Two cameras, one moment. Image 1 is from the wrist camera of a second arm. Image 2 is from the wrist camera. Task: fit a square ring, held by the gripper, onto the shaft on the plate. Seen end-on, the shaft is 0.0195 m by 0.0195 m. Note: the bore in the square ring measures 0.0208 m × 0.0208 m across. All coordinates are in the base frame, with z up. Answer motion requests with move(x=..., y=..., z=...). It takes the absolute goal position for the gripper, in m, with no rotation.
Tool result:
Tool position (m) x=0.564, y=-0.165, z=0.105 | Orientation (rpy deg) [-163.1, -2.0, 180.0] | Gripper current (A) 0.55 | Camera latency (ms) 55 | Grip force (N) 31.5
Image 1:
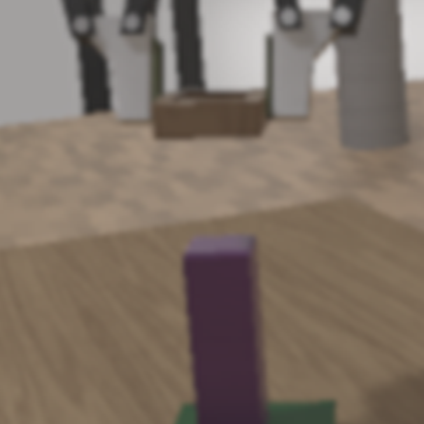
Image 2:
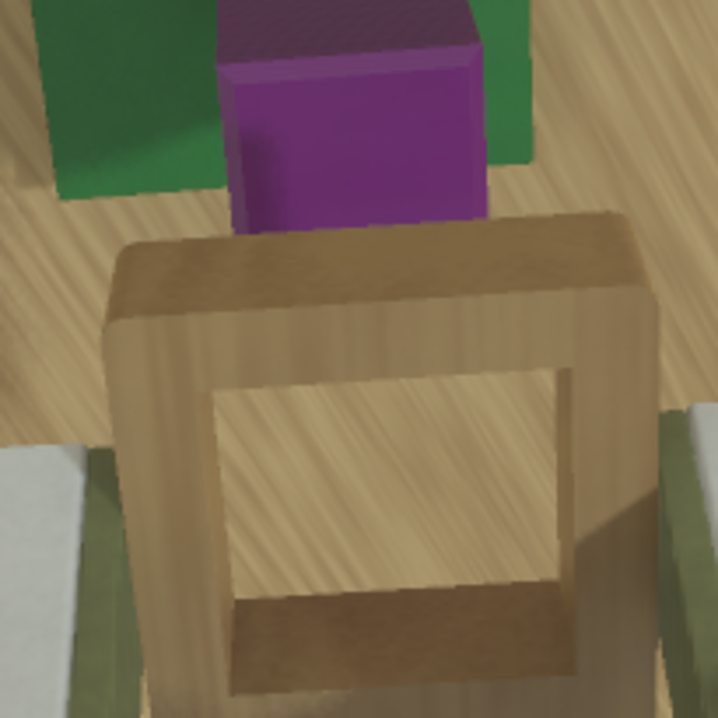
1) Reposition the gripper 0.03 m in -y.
move(x=0.564, y=-0.195, z=0.105)
